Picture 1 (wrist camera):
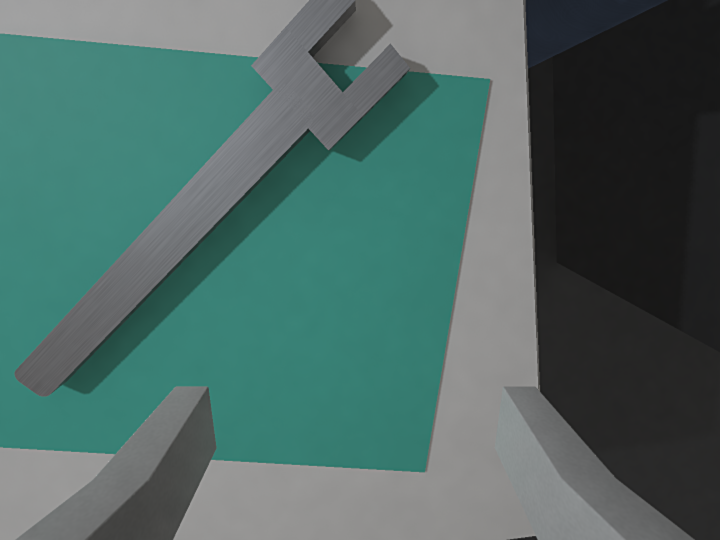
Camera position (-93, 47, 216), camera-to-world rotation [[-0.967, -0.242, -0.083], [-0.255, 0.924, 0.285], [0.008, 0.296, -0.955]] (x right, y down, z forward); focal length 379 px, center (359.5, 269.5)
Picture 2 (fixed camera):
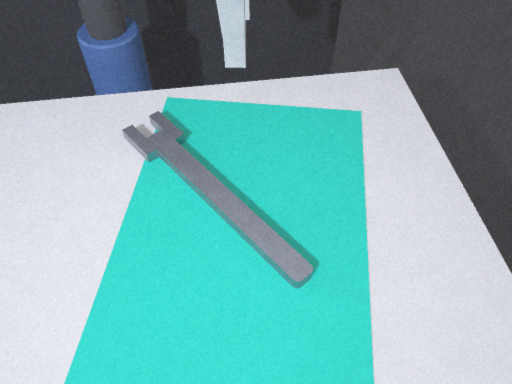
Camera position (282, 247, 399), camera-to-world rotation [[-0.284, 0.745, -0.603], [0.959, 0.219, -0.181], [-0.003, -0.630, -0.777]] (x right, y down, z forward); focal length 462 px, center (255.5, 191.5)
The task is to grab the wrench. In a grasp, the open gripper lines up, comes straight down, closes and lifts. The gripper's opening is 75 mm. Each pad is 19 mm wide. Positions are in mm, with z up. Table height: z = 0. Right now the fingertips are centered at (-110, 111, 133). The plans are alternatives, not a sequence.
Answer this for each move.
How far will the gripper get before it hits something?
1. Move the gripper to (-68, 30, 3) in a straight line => About 146 mm
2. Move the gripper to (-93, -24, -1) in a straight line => About 171 mm
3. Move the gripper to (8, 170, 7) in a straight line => About 173 mm
